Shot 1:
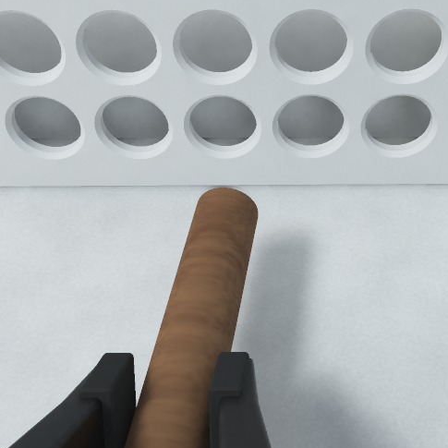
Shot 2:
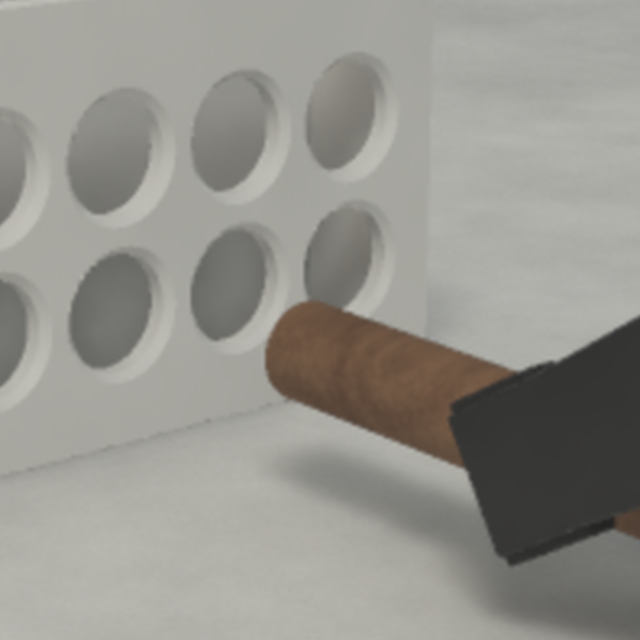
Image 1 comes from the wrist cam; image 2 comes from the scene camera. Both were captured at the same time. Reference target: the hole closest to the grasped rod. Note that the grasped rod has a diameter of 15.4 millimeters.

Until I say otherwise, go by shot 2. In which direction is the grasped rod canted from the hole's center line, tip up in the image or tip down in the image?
Up
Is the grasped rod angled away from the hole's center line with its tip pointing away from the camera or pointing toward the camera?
Away
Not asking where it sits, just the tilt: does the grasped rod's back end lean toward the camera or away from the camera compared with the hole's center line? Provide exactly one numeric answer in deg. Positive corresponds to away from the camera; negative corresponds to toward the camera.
-5
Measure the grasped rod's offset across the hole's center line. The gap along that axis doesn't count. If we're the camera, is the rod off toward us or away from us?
away from us
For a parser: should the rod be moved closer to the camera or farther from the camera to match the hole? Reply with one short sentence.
It should be moved closer to the camera.
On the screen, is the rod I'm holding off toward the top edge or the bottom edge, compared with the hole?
top
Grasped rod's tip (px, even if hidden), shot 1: (228, 208)
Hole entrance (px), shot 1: (222, 127)
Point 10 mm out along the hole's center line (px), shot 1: (219, 148)
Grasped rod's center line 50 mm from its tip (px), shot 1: (186, 376)
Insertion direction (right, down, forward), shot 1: [-0.01, -0.66, 0.75]
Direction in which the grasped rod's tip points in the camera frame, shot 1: [0.08, -0.67, 0.74]
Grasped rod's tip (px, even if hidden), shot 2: (300, 348)
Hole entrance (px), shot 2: (122, 315)
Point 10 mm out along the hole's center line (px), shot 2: (163, 327)
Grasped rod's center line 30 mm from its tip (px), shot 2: (429, 397)
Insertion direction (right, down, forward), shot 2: [-0.68, -0.19, 0.71]
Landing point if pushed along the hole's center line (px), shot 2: (143, 301)
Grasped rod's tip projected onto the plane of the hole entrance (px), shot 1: (237, 123)
